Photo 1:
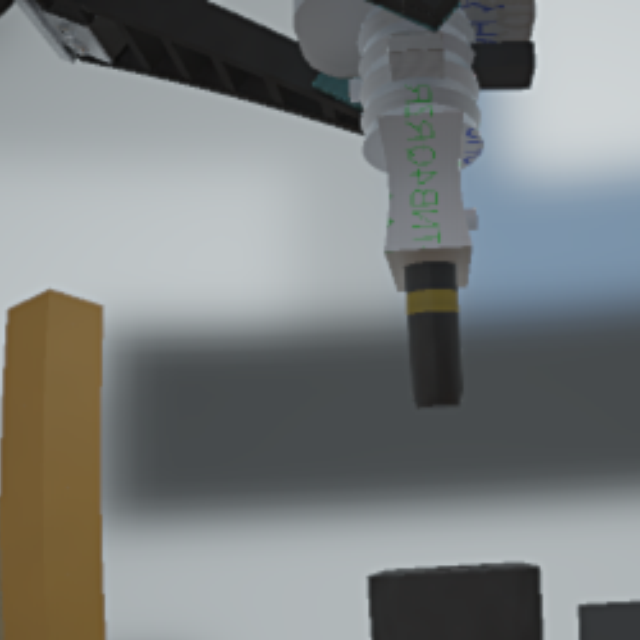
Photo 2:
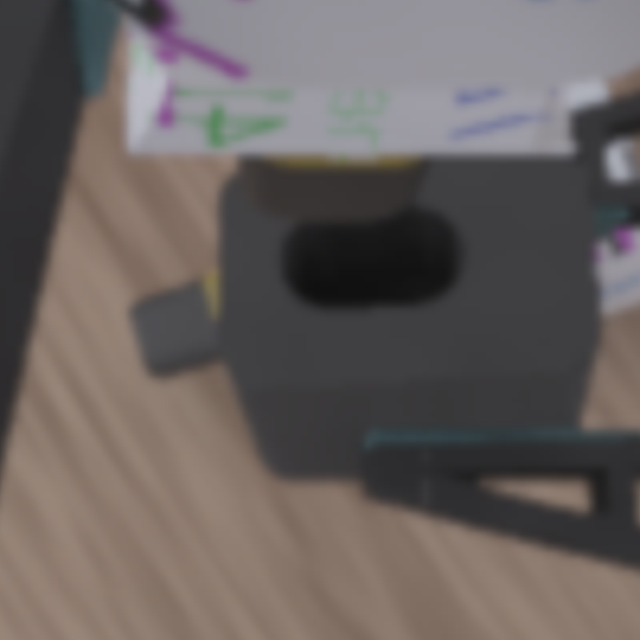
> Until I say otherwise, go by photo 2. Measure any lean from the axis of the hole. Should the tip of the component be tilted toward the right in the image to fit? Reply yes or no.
yes

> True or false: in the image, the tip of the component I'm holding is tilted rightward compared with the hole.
False

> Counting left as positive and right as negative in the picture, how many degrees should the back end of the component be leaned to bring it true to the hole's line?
7°

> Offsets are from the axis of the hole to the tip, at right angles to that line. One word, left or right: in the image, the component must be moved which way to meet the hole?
right

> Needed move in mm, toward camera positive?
-1.4 mm

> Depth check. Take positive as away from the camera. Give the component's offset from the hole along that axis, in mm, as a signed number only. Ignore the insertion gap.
-1.4

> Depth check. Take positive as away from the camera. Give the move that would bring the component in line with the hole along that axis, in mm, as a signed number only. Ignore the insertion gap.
+1.4
